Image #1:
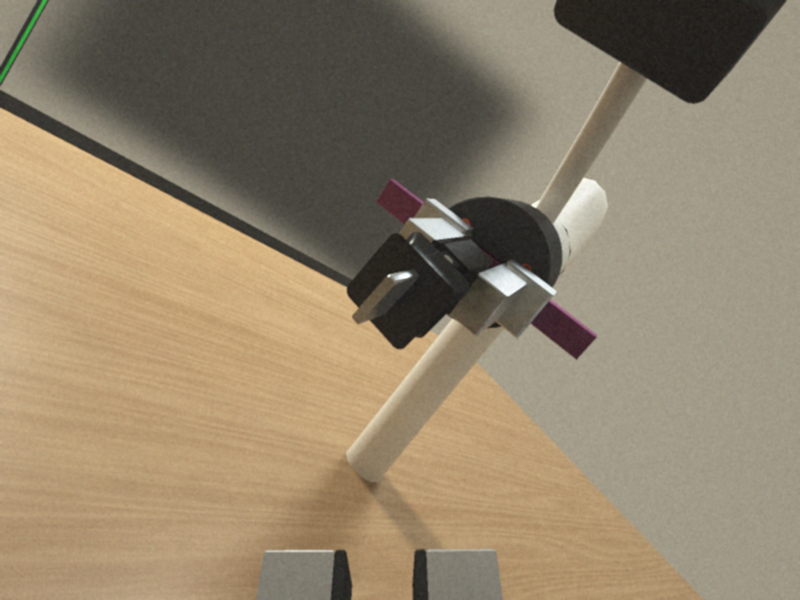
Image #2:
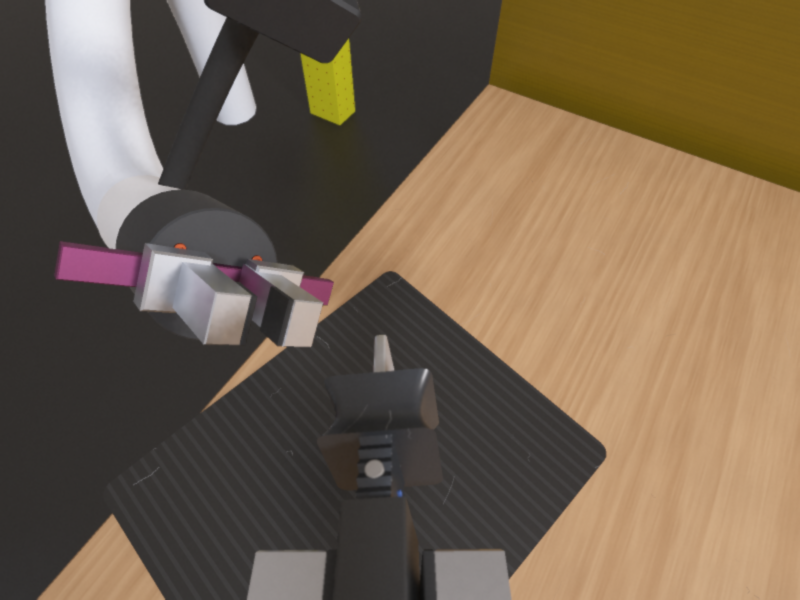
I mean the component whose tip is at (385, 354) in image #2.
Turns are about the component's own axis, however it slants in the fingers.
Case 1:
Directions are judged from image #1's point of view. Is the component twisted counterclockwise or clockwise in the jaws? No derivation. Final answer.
Clockwise
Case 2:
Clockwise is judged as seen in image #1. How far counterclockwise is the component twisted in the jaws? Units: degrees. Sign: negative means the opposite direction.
-8
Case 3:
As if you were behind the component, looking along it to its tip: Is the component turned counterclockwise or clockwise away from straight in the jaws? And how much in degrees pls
Counterclockwise, 8°
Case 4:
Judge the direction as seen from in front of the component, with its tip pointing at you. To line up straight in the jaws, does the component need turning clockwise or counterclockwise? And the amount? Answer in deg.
Counterclockwise, 8°
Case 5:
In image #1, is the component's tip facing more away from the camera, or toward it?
Toward
